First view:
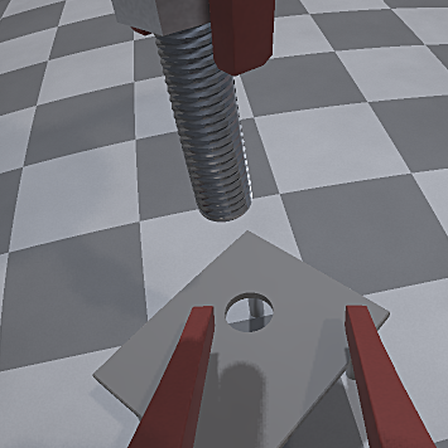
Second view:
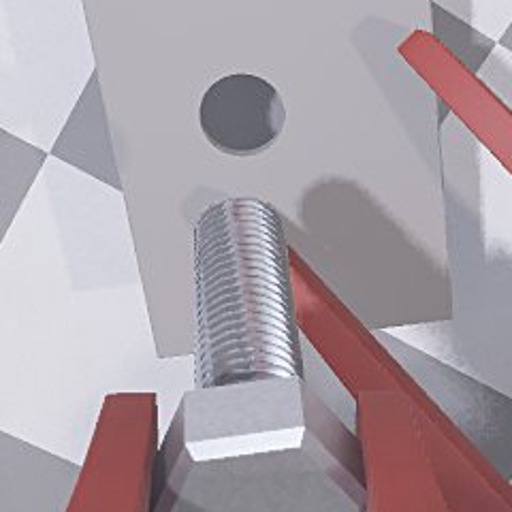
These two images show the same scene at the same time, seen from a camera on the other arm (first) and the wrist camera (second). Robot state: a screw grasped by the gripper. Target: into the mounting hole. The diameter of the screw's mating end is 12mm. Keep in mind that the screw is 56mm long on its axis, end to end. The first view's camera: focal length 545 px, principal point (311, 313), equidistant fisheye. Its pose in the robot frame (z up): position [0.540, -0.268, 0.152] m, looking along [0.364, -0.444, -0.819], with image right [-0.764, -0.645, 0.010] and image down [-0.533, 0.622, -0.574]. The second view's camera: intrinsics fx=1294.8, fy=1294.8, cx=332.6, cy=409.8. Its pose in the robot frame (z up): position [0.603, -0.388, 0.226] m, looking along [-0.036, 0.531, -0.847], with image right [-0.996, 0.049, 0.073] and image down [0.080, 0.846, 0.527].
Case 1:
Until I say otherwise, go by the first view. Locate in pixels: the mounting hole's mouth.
(249, 311)
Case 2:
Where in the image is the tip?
(225, 202)
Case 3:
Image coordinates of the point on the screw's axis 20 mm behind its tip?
(209, 130)
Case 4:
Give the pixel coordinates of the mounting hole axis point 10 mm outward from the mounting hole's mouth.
(245, 289)
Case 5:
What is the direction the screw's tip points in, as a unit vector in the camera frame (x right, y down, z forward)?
[0.02, 0.52, 0.85]
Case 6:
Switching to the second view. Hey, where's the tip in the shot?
(239, 235)
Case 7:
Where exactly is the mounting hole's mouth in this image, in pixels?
(242, 115)
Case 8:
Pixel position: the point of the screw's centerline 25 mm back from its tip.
(246, 340)
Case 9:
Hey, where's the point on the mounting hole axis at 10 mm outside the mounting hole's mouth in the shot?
(243, 138)
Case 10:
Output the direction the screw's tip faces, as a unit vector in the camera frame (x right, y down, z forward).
[-0.09, -0.58, 0.81]
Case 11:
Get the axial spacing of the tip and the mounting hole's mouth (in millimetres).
40.8
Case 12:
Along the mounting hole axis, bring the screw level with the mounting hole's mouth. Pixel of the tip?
(236, 126)
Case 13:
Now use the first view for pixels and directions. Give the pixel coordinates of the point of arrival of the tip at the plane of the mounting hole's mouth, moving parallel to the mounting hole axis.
(242, 313)
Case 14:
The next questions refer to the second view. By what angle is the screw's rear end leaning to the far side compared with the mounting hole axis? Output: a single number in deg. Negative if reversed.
4.0
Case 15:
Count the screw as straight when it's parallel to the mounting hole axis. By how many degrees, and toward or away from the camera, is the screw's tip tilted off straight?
4.0 degrees, toward the camera.
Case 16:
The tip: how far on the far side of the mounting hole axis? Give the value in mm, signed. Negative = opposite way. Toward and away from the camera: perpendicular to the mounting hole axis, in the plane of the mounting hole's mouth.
1.6
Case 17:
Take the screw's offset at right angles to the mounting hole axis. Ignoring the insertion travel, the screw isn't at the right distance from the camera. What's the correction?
Bring it closer to the camera.
